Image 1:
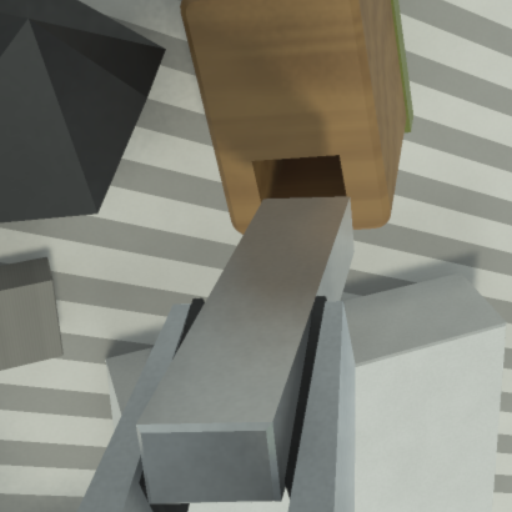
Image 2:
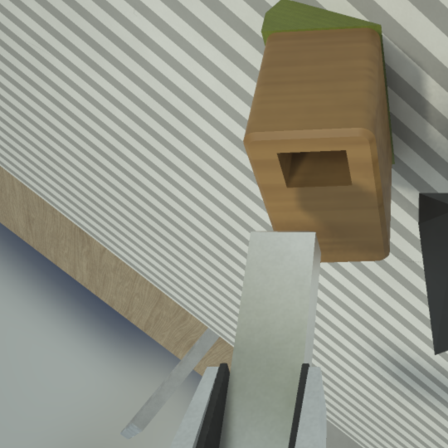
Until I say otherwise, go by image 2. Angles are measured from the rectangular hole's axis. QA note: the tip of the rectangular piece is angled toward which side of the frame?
Left
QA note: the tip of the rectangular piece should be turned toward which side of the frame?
Right
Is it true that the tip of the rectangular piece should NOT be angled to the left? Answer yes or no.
yes
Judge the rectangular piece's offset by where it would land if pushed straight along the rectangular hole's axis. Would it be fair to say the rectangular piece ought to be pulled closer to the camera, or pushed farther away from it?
pulled
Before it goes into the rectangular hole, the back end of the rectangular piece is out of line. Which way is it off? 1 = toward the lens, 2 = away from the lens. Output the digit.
2
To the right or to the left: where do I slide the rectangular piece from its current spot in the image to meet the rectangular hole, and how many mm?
To the right, 5 mm
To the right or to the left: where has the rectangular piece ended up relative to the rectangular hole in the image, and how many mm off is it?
To the left, 5 mm
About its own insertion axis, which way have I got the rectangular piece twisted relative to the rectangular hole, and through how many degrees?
Clockwise, through 2.9 degrees.
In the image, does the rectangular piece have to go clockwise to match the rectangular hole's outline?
No.
